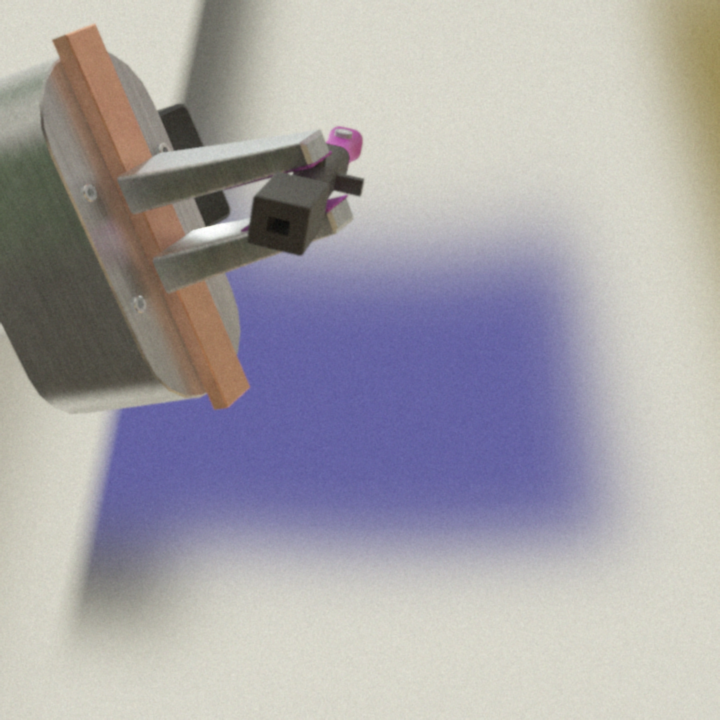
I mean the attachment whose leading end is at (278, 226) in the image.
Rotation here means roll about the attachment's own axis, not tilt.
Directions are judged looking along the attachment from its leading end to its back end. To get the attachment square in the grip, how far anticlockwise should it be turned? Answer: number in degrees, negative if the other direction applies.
31
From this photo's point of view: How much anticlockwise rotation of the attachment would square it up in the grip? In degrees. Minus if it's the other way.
31
